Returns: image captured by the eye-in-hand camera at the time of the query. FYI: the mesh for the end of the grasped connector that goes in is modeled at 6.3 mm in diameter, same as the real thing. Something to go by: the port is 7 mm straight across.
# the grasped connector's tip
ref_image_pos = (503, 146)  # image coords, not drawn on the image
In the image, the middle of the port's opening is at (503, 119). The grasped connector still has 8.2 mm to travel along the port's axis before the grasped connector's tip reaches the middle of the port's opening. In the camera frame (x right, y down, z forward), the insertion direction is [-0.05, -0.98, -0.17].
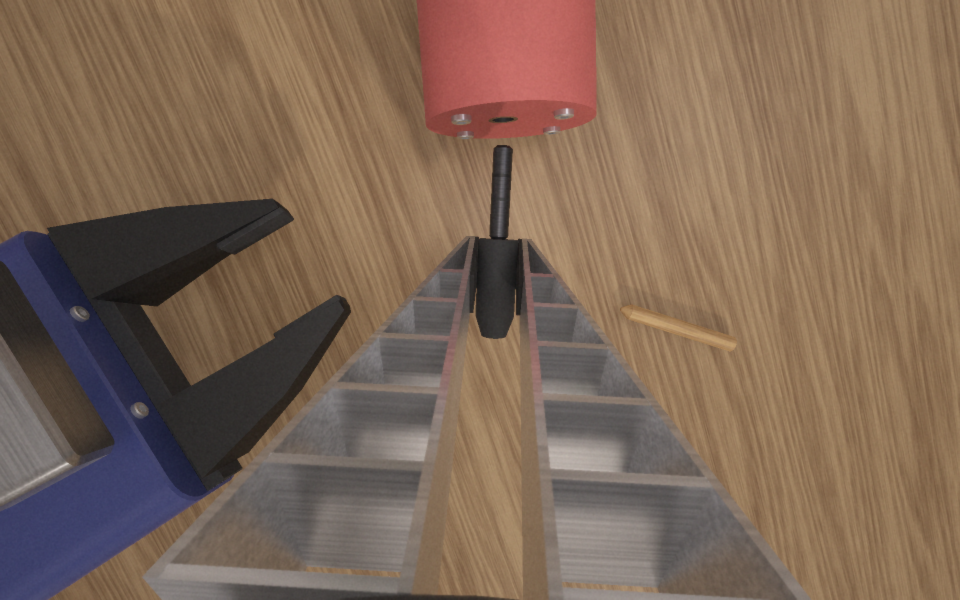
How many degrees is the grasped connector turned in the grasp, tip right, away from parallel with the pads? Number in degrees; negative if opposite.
0
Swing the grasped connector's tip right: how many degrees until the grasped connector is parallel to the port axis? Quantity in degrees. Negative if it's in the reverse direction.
-6
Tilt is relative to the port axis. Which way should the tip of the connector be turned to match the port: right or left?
Left
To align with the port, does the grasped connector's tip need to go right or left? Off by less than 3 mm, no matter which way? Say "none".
none
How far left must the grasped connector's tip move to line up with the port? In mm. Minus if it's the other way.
-0.4
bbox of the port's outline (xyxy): [492, 117, 514, 122]
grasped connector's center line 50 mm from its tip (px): (495, 298)
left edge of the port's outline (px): (492, 120)
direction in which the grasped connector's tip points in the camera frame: [0.05, -0.99, -0.16]
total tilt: 6°
